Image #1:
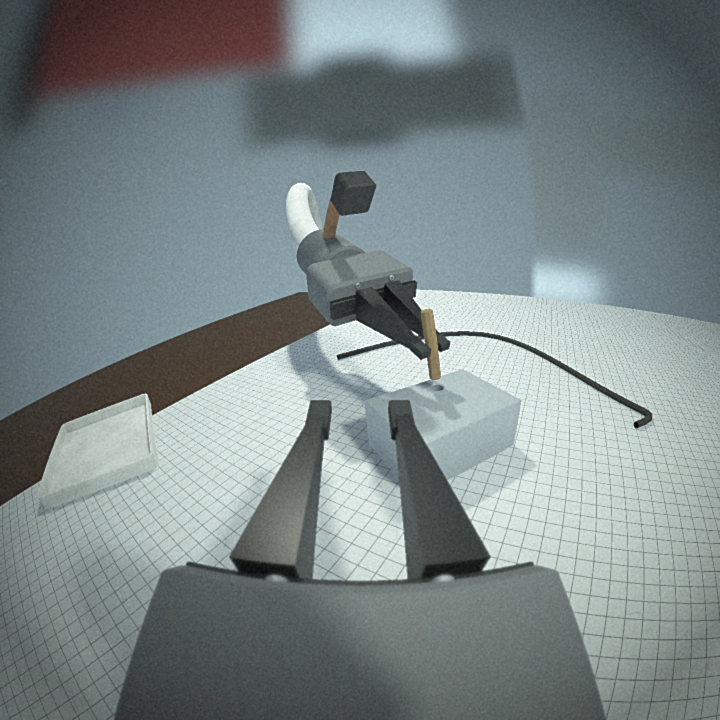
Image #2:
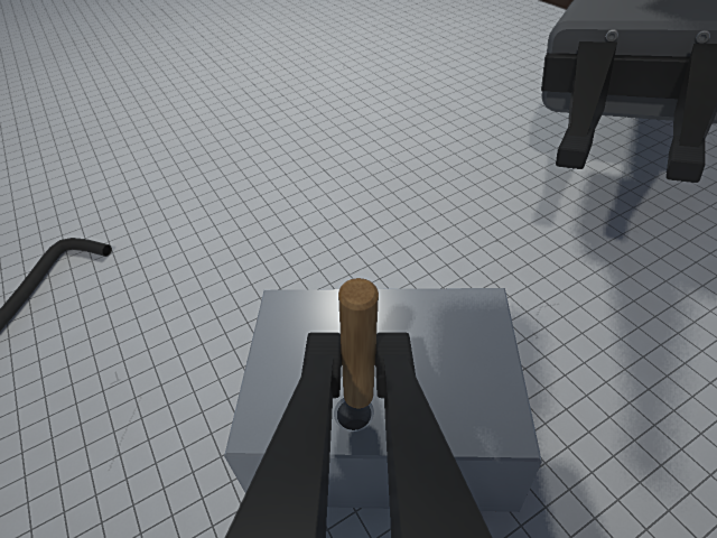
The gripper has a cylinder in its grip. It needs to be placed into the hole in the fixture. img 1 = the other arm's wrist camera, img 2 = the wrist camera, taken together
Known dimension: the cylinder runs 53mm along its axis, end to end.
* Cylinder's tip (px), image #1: (435, 378)
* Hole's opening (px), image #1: (436, 387)
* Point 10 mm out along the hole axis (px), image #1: (436, 375)
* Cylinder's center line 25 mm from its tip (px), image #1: (431, 346)
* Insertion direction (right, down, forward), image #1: [0.10, 0.92, 0.38]
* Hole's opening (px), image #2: (353, 412)
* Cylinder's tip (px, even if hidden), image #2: (358, 395)
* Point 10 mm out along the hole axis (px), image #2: (351, 396)
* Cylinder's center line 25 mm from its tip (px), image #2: (358, 353)
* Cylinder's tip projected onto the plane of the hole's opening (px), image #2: (360, 410)
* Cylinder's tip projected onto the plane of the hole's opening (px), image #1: (435, 388)

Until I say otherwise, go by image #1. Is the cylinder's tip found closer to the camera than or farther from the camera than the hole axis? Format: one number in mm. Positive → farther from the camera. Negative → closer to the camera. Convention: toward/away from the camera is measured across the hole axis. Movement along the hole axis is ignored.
-2

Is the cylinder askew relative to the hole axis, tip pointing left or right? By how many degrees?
6.1° right

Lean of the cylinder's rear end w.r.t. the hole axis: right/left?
Left

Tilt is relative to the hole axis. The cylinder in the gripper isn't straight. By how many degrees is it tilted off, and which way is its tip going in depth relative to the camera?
1.8°, tip toward the camera

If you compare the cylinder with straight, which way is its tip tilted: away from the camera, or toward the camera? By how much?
Toward the camera, 1.8 degrees

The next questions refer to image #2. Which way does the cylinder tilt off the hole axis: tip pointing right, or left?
Left

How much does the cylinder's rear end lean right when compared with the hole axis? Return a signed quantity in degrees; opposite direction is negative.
+3.0

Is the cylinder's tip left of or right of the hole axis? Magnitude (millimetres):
2 mm right
